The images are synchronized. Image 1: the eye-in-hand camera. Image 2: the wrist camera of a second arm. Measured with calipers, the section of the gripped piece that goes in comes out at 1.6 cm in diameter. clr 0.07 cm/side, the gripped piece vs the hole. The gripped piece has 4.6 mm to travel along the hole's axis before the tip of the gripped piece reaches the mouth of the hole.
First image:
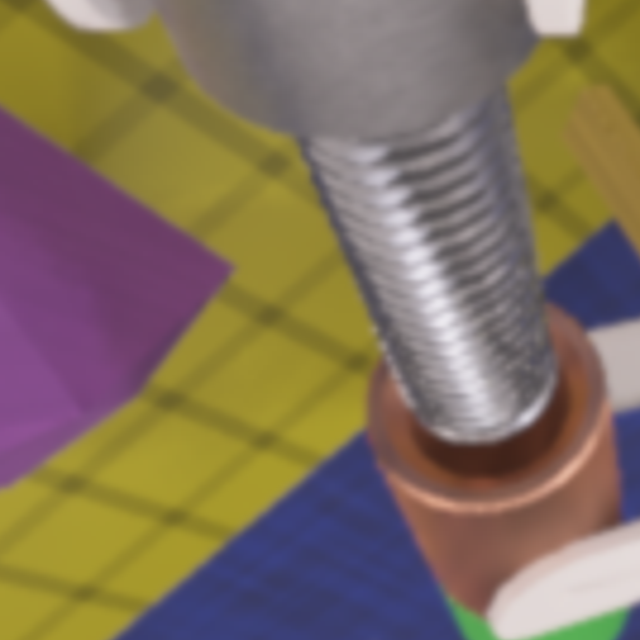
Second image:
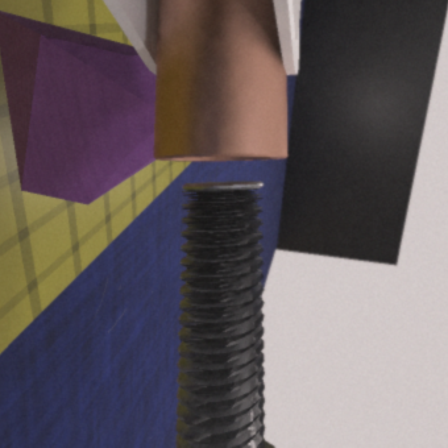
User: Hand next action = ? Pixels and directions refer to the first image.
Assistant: It's lined up and straight, so slide it straight in.
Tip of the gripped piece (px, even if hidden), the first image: [480, 374]
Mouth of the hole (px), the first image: [486, 394]
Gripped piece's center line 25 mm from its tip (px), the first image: [440, 240]
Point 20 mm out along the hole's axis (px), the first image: [457, 298]
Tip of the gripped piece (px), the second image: [223, 182]
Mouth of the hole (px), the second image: [223, 159]
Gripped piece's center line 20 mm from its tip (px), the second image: [222, 286]
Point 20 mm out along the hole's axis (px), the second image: [223, 261]
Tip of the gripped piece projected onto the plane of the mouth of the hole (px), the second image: [223, 159]
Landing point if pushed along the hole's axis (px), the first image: [486, 394]
